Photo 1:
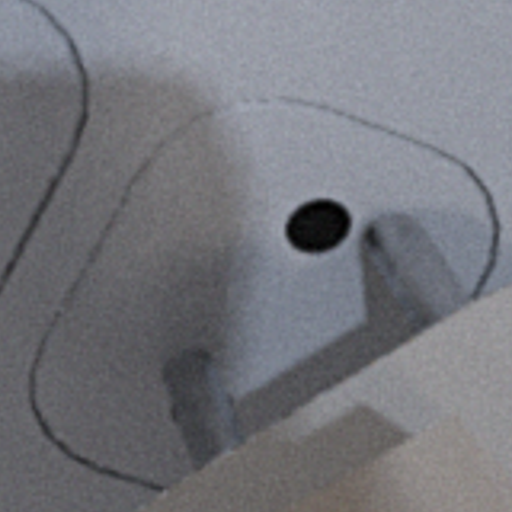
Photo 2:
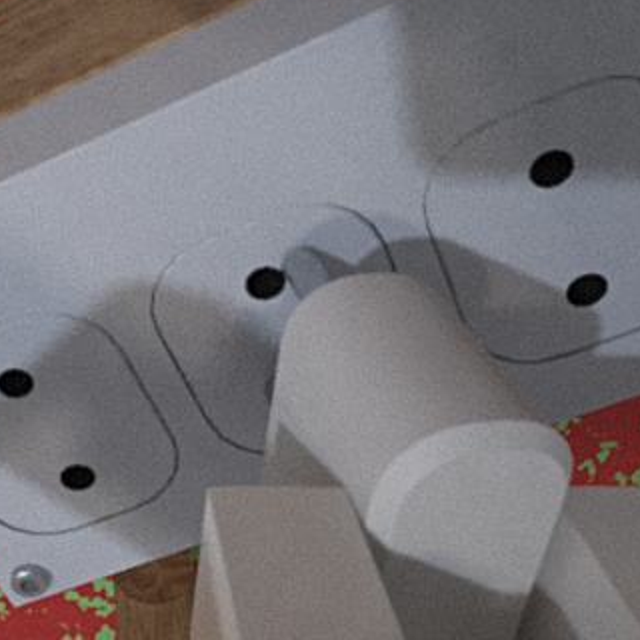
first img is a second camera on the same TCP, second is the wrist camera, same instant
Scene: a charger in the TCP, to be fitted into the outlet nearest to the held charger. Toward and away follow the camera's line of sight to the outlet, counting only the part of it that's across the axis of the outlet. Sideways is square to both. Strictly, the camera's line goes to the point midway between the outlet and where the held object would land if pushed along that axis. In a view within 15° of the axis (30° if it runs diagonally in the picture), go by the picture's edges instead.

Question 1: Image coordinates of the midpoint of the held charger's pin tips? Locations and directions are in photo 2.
(287, 325)
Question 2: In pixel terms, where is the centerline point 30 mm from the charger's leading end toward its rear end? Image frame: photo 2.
(397, 515)
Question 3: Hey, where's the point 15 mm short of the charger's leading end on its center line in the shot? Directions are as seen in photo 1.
(357, 442)
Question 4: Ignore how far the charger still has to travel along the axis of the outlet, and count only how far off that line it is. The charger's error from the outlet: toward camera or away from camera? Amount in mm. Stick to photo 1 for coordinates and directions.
Toward camera, 2 mm.
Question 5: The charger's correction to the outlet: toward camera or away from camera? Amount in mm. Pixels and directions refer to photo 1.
Away from camera, 2 mm.
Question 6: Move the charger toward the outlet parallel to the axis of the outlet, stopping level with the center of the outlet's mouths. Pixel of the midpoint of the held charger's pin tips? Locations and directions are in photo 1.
(281, 289)
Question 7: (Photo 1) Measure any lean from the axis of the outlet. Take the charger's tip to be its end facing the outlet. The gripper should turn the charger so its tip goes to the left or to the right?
So the tip goes to the right.
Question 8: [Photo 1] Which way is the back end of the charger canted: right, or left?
It's canted right.
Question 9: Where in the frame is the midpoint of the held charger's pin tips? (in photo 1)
(285, 299)
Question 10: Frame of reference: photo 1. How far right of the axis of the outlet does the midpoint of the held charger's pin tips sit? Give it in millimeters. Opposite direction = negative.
+3
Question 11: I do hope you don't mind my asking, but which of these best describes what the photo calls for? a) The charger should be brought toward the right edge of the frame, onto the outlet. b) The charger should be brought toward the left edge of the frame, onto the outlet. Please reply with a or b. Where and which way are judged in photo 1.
b
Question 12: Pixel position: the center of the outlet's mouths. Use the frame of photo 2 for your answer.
(291, 338)
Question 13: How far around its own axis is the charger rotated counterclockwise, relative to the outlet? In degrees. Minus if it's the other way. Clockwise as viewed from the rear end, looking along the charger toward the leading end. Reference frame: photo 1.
-27
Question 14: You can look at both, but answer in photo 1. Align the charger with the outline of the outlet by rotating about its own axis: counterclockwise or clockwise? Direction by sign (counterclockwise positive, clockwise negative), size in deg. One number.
+27
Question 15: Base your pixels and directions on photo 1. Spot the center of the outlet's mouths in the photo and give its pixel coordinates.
(258, 320)
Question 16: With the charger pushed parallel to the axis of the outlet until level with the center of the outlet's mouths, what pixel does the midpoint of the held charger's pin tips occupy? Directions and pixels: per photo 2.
(284, 319)
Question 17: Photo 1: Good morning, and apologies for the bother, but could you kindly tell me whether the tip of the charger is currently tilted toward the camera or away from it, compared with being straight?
Toward
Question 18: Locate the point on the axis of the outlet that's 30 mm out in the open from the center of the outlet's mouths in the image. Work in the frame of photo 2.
(366, 528)
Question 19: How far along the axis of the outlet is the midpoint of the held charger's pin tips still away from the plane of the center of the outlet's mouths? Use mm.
1 mm
